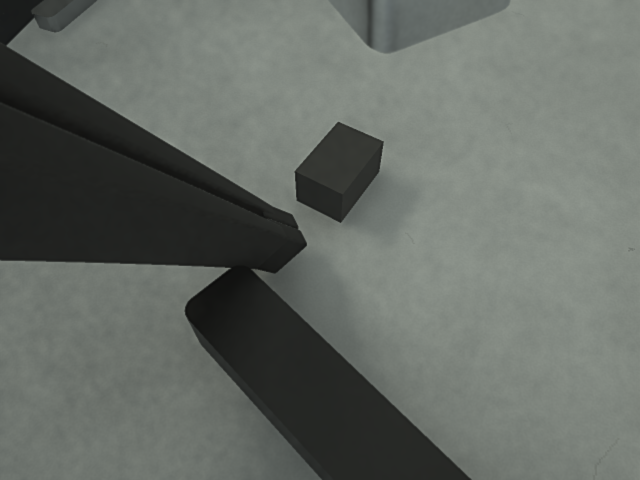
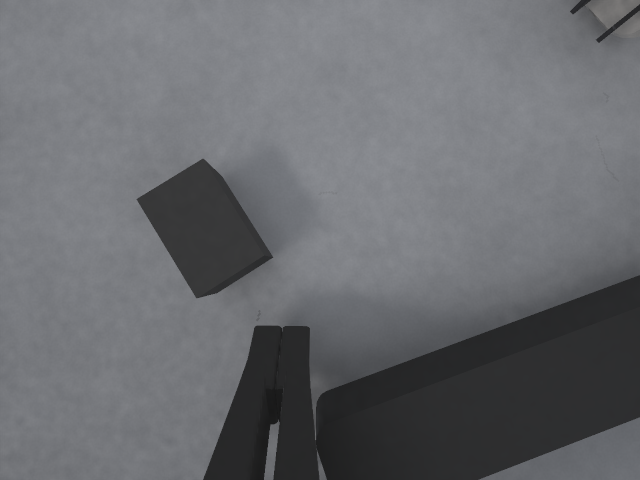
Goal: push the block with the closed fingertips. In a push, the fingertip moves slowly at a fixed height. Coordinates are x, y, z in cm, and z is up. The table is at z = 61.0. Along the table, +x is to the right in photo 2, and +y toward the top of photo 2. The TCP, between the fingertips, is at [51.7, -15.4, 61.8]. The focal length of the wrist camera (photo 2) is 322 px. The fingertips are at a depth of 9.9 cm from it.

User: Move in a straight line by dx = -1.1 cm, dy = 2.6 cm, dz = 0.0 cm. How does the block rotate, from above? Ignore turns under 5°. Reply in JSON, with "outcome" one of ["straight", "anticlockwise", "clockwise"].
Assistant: {"outcome": "anticlockwise"}
